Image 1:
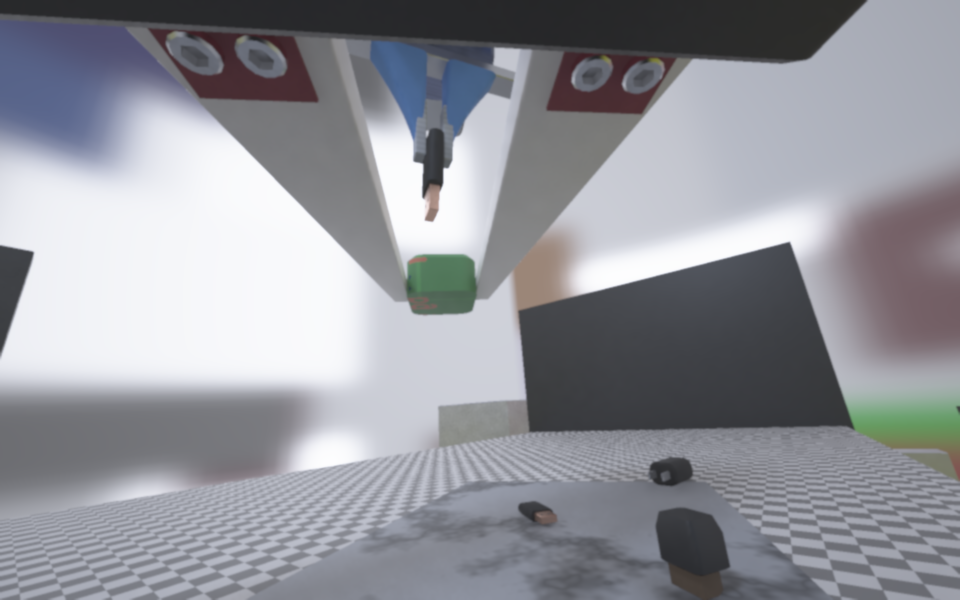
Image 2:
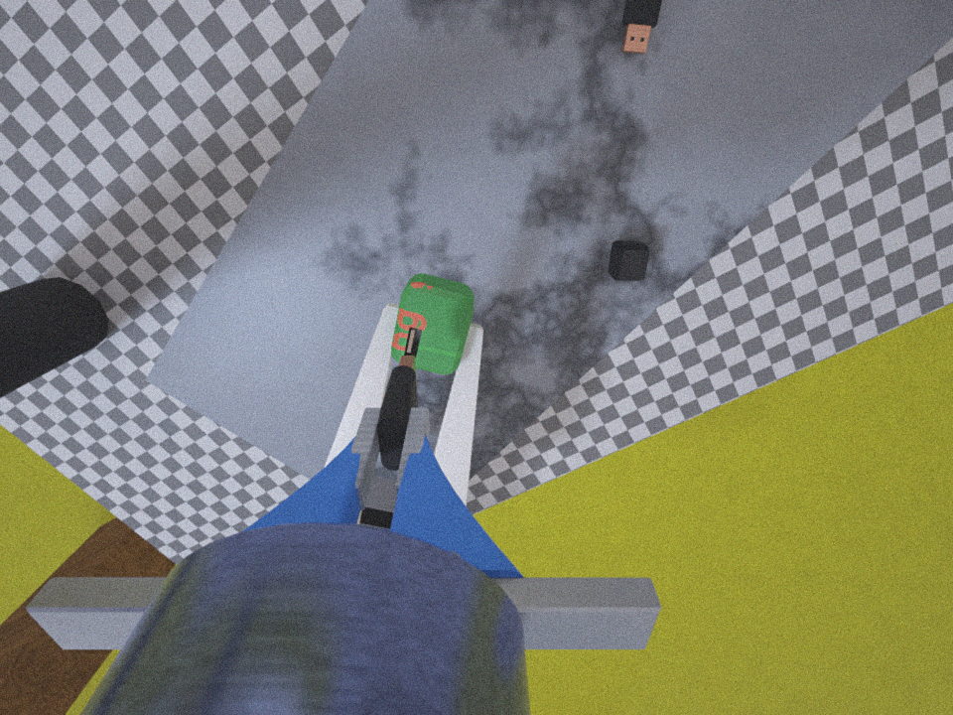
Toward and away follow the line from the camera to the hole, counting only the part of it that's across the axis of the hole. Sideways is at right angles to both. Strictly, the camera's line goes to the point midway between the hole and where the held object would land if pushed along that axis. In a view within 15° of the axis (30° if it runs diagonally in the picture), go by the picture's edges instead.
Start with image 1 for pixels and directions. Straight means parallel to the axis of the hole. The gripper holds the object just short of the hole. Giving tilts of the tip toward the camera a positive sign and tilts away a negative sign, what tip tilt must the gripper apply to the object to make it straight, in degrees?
+2°
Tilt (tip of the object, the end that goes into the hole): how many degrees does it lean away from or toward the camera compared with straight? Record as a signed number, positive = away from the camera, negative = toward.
2°
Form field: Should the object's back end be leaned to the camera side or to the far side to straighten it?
The back end should be leaned 2° to the far side.
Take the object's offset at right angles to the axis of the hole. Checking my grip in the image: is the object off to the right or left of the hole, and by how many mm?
Right, 2.1 mm
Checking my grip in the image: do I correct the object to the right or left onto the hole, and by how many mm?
Left, 2.1 mm
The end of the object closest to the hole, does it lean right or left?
It leans left.
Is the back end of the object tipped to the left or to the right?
right
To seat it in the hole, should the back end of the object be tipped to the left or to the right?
left
